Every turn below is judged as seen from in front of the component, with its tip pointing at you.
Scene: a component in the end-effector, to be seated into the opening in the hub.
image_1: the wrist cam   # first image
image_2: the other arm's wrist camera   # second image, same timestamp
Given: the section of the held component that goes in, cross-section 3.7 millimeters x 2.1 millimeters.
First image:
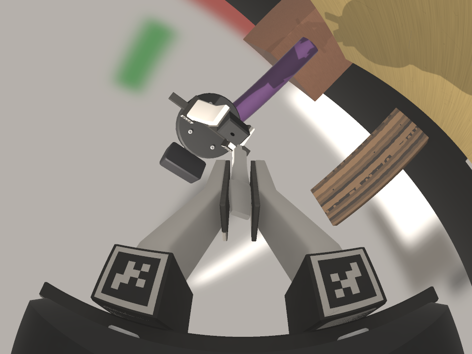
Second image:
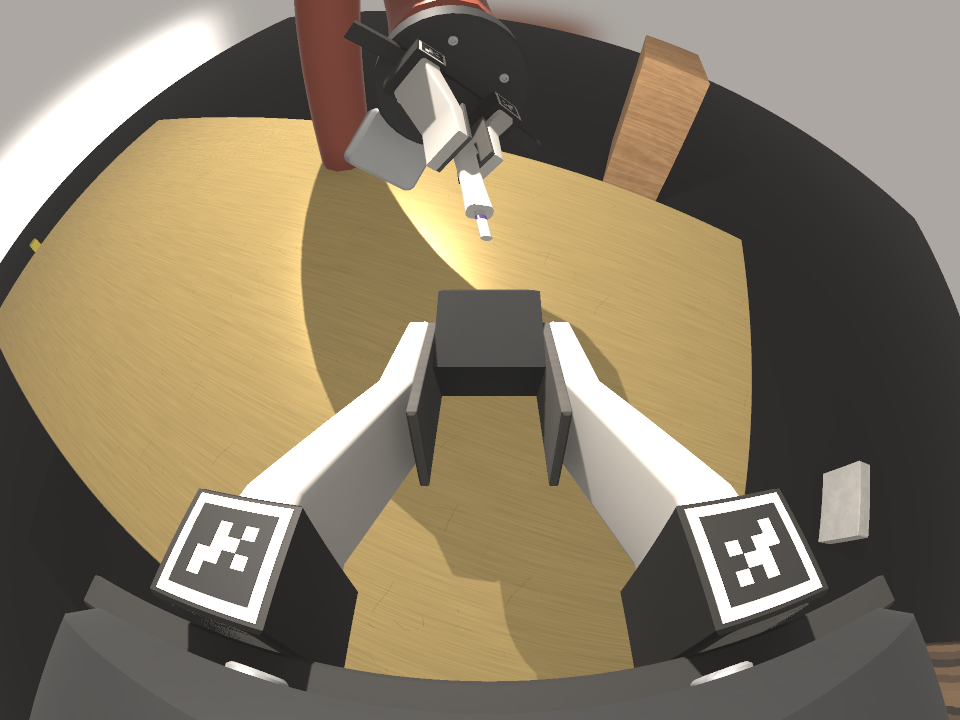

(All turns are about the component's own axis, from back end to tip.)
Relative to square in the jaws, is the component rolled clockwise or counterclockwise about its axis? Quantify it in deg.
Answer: 24 degrees counterclockwise

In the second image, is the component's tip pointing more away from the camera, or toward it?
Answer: Toward

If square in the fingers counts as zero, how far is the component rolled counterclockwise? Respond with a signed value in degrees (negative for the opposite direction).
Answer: 24

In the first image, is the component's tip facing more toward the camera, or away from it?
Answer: Away
